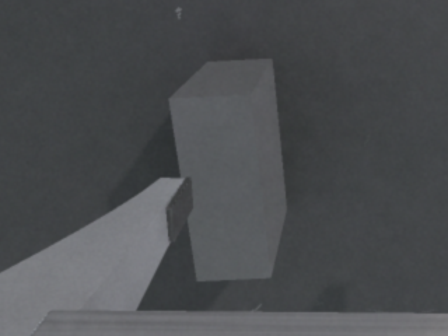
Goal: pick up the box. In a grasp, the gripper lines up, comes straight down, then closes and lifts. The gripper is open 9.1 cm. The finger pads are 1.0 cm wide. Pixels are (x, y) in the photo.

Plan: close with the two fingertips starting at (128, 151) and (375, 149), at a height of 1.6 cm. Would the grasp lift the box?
Yes
